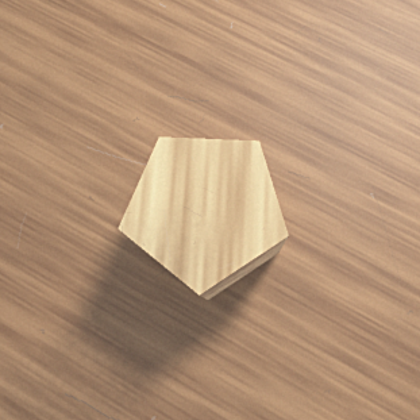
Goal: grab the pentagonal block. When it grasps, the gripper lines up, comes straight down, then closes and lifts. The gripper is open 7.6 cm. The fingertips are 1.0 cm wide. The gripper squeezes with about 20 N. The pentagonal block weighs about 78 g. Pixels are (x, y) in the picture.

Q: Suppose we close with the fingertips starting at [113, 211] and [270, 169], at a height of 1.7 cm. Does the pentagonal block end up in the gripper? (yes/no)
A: yes
